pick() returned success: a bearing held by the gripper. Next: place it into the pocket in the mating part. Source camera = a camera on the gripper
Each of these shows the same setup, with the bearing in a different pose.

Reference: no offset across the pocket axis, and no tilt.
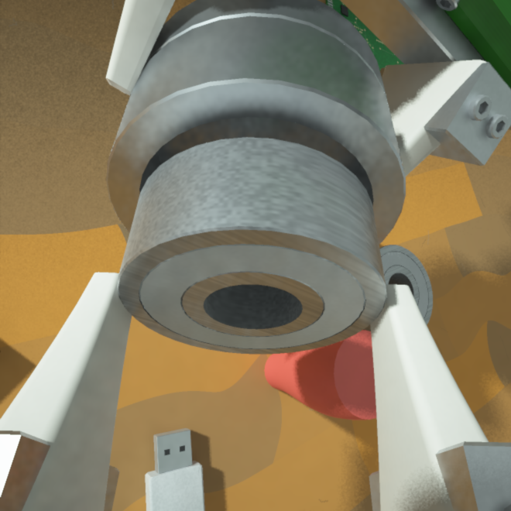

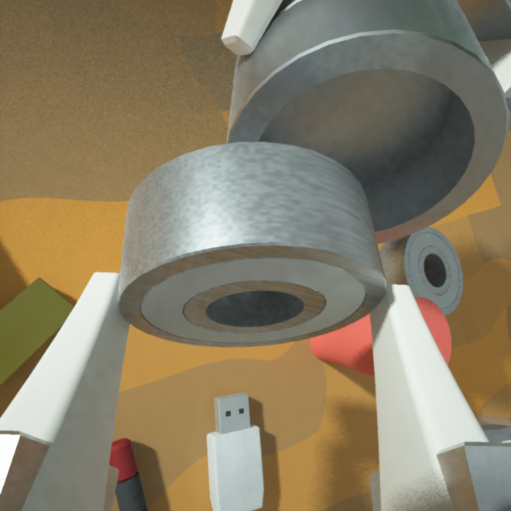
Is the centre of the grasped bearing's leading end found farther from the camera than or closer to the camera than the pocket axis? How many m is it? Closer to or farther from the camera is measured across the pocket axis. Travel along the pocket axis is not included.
0.003 m closer
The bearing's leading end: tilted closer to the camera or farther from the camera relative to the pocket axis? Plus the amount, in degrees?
6° closer
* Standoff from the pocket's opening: 0.017 m

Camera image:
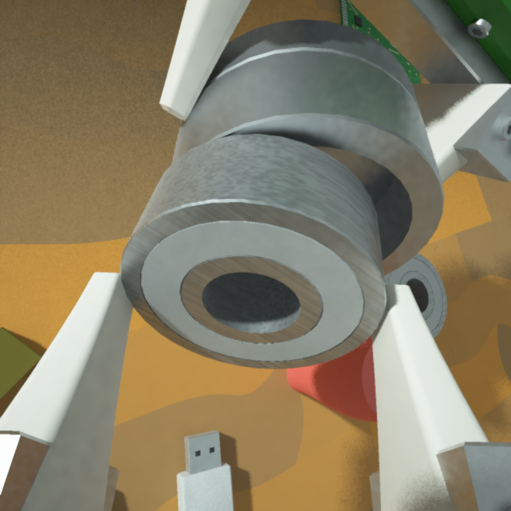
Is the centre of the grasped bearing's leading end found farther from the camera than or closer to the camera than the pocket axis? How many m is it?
0.004 m closer
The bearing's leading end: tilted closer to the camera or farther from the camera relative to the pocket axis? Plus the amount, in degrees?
10° farther
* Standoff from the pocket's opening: 0.005 m

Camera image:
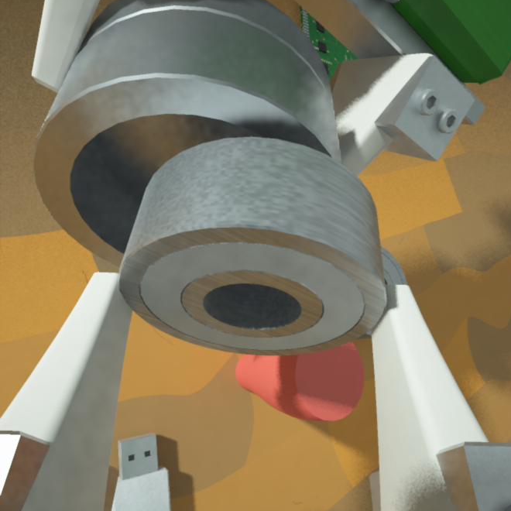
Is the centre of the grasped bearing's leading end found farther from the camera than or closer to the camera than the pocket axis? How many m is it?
0.000 m
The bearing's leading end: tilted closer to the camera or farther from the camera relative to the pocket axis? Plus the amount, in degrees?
0°
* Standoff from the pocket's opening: 0.003 m

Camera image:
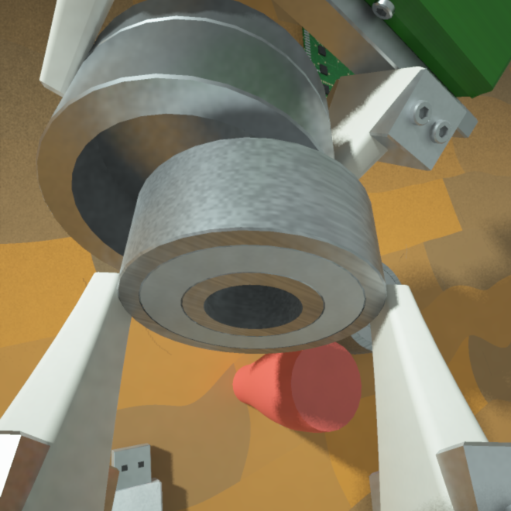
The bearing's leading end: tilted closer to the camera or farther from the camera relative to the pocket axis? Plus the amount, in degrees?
3° closer
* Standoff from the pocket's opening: 0.004 m

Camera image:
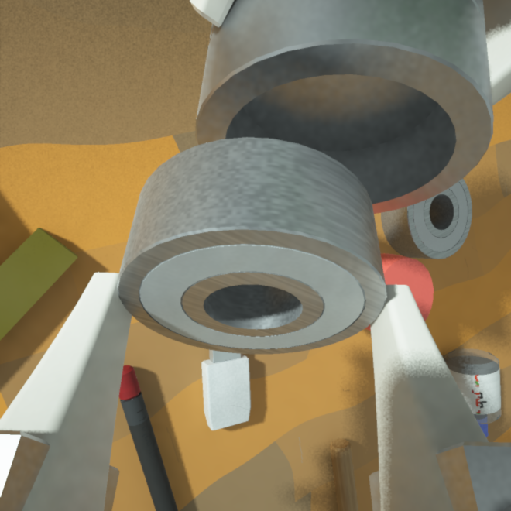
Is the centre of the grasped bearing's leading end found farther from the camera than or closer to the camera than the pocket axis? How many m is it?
0.000 m
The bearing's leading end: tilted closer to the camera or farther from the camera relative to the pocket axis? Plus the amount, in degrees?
16° farther
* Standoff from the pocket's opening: 0.018 m

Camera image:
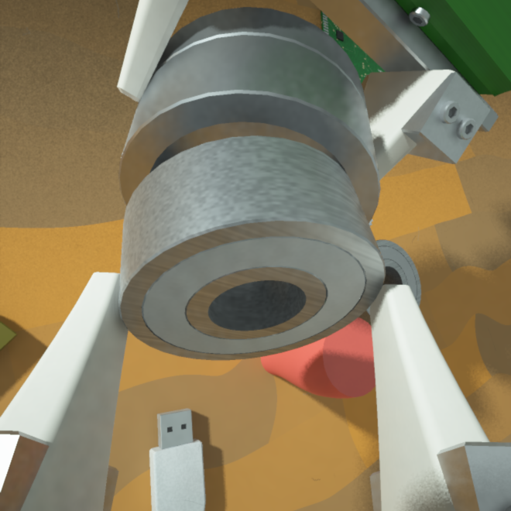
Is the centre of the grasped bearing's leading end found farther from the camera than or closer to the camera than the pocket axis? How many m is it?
0.007 m closer
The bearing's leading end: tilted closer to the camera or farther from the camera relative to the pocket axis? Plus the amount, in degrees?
3° farther
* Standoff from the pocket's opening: 0.013 m
